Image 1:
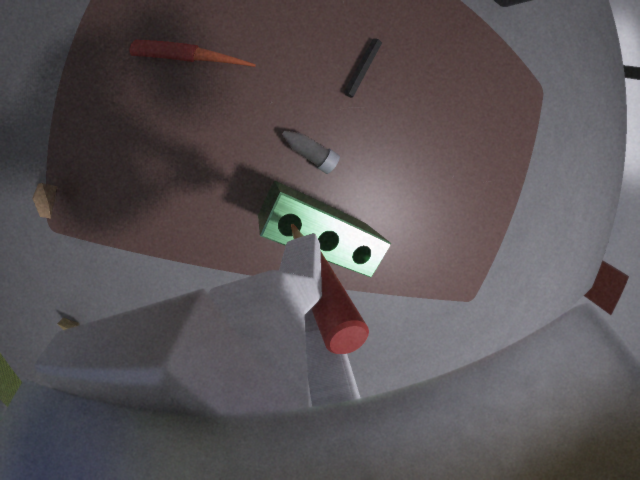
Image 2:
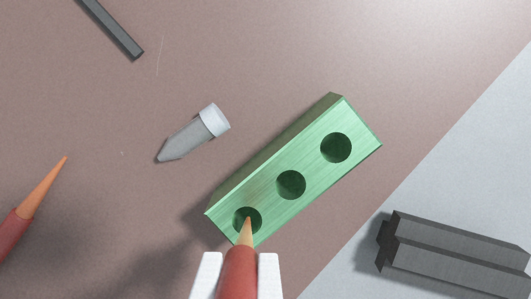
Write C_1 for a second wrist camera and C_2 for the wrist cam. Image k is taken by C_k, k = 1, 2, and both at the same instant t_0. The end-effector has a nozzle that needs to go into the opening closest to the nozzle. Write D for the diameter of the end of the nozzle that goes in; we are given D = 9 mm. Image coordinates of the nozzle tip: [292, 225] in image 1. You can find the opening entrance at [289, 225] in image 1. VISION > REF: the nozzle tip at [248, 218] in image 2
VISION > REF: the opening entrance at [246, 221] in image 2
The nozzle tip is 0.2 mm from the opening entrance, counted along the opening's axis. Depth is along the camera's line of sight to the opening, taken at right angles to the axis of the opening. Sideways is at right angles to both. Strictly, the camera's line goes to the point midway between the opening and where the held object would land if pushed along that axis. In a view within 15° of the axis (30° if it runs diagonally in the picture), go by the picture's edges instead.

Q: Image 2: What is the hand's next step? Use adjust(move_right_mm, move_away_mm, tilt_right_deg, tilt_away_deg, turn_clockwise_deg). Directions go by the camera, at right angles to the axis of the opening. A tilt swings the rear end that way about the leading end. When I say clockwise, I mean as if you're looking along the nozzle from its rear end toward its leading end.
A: adjust(-0.4, 1.4, 0, 0, 0)
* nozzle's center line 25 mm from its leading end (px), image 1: [300, 242]
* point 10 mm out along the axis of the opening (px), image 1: [292, 231]
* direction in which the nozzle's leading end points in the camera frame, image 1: [-0.23, -0.39, 0.89]
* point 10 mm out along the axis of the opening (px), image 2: [245, 229]
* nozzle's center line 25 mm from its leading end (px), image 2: [244, 241]
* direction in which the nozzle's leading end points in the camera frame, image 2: [0.01, -0.19, 0.98]
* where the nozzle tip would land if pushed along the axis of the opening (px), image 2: [248, 218]
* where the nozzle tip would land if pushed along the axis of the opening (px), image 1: [292, 225]
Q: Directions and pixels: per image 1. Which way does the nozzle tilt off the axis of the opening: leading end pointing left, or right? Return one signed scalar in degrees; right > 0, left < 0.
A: 0
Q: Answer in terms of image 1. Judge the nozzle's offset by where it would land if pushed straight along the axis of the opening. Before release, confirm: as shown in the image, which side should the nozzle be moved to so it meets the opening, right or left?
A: Left
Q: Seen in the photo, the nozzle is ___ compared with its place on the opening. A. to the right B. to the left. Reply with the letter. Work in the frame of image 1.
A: A
